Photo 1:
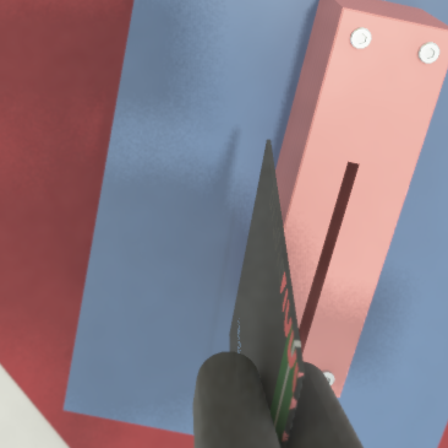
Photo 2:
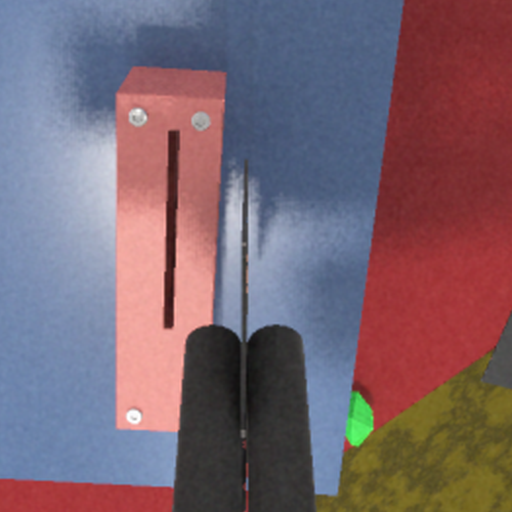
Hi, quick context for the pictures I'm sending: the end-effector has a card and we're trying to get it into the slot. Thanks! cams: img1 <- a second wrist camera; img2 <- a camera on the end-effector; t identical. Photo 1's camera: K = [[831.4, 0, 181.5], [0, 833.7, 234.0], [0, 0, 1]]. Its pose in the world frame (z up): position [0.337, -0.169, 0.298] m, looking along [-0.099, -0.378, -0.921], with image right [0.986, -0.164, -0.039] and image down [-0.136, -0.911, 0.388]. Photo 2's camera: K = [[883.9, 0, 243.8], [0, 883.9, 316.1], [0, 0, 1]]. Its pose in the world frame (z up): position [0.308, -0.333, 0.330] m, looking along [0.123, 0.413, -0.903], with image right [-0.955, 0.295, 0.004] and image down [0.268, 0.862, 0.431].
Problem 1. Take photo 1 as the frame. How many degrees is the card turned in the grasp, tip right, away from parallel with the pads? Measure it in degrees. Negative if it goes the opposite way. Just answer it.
0

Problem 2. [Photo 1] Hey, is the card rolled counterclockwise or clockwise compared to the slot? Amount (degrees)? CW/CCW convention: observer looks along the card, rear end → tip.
4 degrees counterclockwise

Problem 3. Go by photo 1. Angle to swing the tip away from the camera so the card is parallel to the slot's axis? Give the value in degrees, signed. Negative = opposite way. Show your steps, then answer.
If it were straight, the card would be seen about 24° from end-on
It's seen about 29° from end-on
Its rear end leans 29 - 24 = 5° away from the camera, so its tip points towards the camera
Answer: 5

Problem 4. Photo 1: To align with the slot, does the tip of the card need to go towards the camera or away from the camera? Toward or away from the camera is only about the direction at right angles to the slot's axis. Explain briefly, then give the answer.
Photo 1: tip at (248, 242), slot at (322, 267)
Photo 2: tip at (246, 261), slot at (171, 234)
Let g be the gap along the axis, d the offset away from photo 1's camera, and s the offset to the right in photo 1
s ≈ -16.7 mm
In photo 1 it looks -10.3 mm out along the axis: 0.44 g + 0.89 d + 0.08 s = -10.3
In photo 2 it looks 2.9 mm out along the axis: 0.35 g - 0.79 d + 0.51 s = 2.9
Solving: g = 4.7 mm, d = -12.4 mm
Answer: away

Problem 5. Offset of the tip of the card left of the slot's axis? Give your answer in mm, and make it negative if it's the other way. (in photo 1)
16.7

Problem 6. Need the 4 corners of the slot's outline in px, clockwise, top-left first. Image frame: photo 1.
(347, 161), (359, 163), (299, 363), (289, 361)

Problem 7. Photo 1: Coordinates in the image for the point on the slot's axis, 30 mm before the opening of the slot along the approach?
(338, 326)

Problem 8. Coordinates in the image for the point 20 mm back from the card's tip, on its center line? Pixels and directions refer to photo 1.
(251, 286)

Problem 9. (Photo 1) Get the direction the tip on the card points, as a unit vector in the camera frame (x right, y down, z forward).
[0.04, -0.47, 0.88]

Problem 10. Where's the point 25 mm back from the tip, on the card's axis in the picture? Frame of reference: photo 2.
(245, 292)

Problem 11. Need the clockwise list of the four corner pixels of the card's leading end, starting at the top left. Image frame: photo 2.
(244, 164), (247, 164), (247, 351), (244, 351)

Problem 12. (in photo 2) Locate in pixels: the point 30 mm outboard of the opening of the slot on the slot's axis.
(162, 279)

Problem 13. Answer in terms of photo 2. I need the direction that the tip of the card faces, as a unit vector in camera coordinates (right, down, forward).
[0.01, -0.35, 0.94]

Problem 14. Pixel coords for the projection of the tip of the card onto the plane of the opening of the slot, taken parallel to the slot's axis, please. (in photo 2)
(245, 255)

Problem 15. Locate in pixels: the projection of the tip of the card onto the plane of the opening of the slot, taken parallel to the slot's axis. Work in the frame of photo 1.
(247, 235)

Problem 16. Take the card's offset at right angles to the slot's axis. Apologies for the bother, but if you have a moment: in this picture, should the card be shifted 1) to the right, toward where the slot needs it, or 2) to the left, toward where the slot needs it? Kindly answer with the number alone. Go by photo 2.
2

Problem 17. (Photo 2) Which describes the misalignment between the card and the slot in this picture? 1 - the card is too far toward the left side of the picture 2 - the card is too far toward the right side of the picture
2

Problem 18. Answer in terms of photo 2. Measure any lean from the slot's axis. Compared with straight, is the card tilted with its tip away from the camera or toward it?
It's tilted with its tip away from the camera.

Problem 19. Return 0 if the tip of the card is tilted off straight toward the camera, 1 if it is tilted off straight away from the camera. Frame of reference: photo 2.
1
